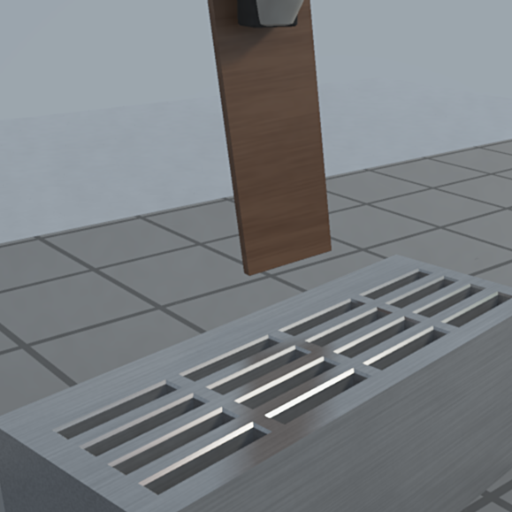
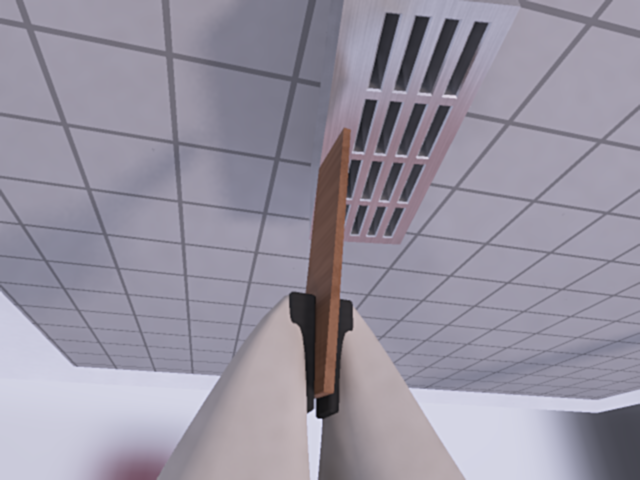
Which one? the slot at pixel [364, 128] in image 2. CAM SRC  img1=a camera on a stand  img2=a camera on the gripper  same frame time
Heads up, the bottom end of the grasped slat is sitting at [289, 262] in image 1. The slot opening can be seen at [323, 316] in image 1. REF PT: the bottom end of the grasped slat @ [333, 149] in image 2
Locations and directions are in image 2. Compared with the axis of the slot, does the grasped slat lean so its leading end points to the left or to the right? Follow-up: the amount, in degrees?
5° right
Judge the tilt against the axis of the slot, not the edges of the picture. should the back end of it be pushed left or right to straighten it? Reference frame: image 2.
right
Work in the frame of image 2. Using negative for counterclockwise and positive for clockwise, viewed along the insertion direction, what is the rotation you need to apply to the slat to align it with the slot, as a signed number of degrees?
-14°
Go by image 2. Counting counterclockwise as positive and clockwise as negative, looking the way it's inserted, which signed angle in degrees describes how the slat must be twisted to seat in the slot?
14°
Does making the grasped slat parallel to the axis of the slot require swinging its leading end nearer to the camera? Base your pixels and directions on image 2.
No
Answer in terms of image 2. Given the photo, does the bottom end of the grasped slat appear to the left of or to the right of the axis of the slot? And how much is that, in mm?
10.9 mm left
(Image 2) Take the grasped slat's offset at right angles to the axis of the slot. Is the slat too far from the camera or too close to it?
Too close to the camera, by 1.8 mm.
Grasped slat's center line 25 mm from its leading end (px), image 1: [277, 159]
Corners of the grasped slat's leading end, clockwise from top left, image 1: [244, 274], [326, 248], [331, 251], [249, 276]
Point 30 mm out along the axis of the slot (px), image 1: [325, 193]
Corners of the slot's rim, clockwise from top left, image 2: [365, 100], [377, 101], [363, 153], [353, 152]
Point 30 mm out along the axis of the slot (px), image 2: [369, 196]
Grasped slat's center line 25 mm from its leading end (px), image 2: [328, 212]
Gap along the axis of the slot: 11.0 mm
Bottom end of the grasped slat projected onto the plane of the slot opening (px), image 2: [333, 126]
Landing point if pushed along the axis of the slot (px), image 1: [289, 304]
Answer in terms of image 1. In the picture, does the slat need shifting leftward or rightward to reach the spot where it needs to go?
It needs shifting rightward.
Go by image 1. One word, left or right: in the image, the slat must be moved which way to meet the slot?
right
